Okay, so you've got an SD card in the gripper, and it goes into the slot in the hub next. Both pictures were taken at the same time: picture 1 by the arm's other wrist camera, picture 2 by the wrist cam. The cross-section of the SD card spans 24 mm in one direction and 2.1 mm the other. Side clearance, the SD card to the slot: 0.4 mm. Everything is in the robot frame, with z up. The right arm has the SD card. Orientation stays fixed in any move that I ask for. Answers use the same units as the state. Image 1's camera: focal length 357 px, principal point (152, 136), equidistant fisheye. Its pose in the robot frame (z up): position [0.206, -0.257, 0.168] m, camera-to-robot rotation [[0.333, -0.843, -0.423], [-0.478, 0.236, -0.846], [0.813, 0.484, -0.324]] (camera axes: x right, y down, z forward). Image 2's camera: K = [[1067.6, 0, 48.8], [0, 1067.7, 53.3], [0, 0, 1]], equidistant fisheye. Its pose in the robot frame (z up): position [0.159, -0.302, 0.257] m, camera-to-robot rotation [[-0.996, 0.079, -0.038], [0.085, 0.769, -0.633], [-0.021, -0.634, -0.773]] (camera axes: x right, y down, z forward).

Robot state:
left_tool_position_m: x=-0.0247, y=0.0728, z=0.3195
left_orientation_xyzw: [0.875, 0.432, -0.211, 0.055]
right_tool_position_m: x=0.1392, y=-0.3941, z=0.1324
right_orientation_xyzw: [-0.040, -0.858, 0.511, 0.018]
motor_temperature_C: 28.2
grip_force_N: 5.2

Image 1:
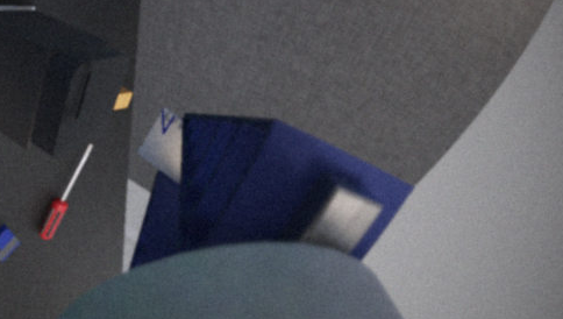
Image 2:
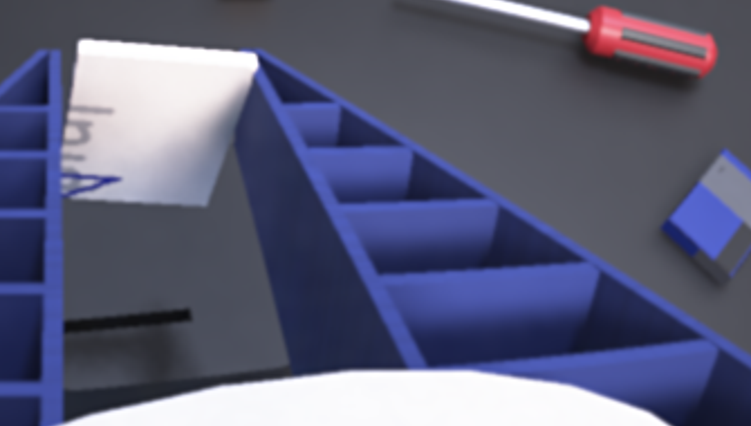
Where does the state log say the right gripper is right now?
x=0.1392, y=-0.3941, z=0.1324
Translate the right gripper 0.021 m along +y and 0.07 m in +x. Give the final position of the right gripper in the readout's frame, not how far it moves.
x=0.2092, y=-0.3731, z=0.1324
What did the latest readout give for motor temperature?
28.2 C
